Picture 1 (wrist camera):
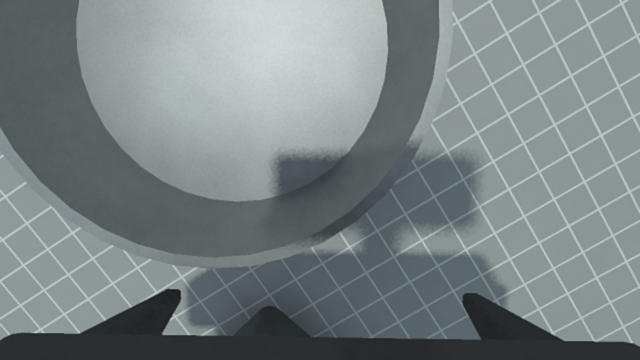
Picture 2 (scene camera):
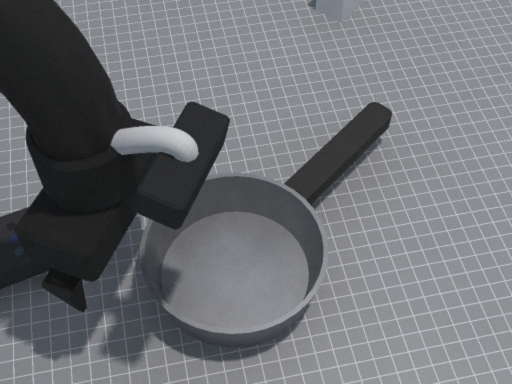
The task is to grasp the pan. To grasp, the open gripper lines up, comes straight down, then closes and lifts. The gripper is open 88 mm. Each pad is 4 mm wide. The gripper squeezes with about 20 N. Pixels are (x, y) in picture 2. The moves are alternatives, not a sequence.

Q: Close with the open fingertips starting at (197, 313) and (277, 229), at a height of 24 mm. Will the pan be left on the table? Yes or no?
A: Yes

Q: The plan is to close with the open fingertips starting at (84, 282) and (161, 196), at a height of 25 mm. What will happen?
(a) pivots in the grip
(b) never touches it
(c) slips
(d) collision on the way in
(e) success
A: b
